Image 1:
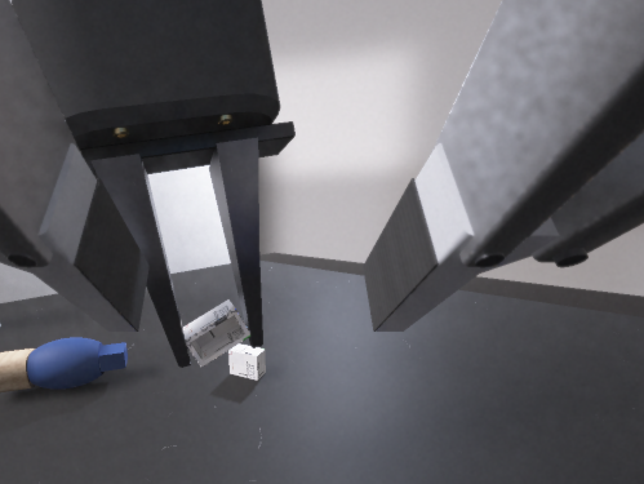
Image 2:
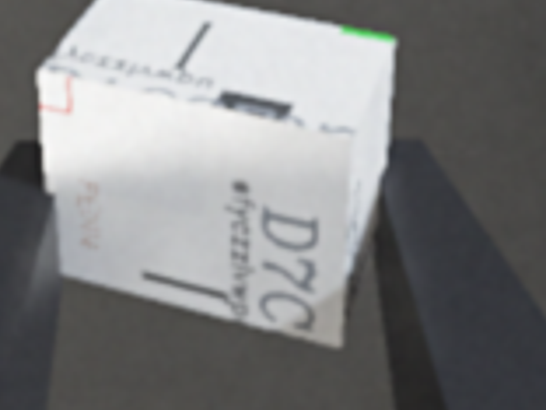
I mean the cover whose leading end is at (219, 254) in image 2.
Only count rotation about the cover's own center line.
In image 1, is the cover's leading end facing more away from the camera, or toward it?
Toward

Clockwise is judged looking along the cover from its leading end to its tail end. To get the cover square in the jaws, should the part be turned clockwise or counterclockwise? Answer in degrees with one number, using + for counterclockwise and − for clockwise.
-19
